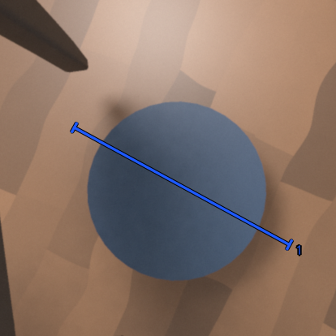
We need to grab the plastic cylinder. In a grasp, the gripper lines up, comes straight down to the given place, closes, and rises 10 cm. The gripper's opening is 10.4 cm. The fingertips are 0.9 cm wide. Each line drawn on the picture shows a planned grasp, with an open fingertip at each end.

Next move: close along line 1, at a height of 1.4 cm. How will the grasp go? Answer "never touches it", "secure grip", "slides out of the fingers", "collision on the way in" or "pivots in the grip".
secure grip
